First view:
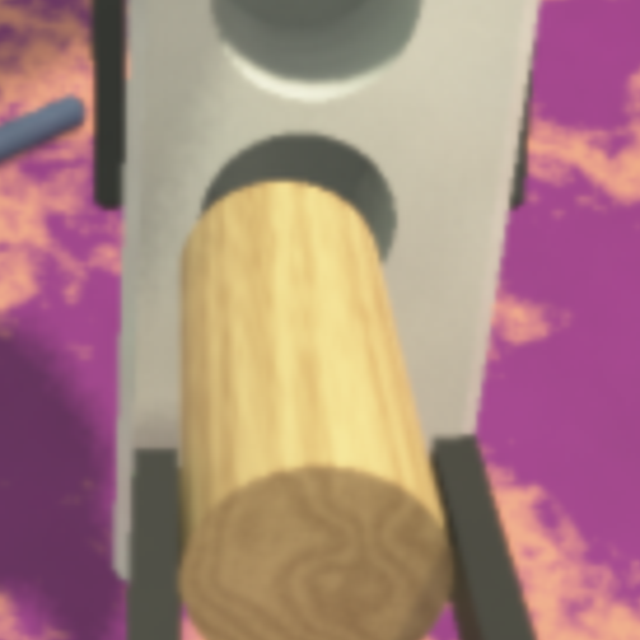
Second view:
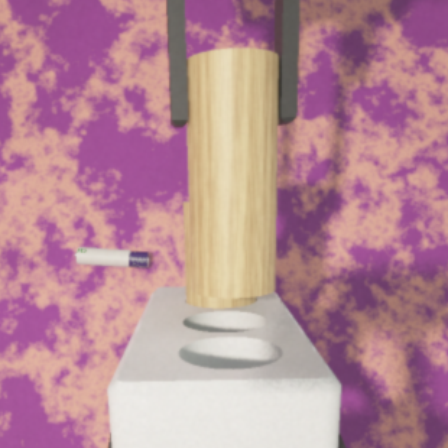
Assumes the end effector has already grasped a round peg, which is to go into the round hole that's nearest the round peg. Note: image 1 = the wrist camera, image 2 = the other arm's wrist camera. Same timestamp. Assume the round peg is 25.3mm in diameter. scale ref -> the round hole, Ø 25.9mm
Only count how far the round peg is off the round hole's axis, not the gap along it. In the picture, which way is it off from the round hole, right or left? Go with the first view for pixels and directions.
left

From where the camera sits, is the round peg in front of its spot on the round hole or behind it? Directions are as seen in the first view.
behind

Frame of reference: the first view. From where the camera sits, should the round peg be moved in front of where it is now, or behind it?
in front
